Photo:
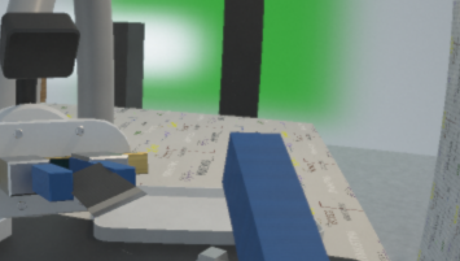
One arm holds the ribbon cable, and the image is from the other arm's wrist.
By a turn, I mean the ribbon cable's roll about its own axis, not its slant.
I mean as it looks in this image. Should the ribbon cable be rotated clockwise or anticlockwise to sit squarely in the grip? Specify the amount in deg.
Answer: 20° clockwise
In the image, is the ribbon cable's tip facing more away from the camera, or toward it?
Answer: Toward
